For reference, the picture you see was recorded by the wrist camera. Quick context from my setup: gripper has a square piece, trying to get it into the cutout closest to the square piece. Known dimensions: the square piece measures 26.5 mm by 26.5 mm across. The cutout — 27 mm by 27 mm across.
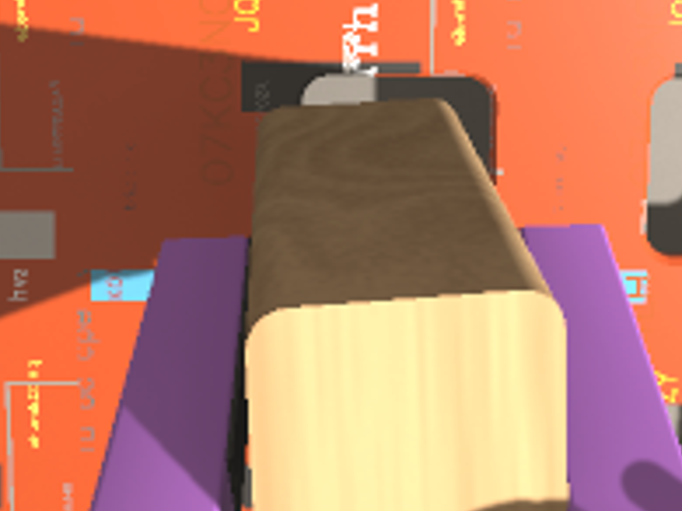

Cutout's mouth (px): (396, 169)
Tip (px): (360, 199)
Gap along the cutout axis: 11.5 mm
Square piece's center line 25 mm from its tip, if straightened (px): (358, 286)
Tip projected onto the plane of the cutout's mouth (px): (361, 168)
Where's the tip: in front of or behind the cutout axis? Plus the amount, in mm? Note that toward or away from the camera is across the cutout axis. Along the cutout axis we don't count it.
0.3 mm in front
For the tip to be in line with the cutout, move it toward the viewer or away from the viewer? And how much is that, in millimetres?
0.3 mm away
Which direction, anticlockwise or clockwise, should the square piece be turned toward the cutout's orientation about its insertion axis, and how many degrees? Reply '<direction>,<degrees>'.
clockwise,2
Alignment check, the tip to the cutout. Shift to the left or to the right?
Right
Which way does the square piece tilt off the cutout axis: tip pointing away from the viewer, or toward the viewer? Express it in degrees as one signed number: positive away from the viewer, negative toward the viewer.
0
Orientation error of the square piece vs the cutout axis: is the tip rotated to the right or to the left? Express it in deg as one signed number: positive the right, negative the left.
-5
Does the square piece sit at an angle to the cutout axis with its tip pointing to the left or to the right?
Left
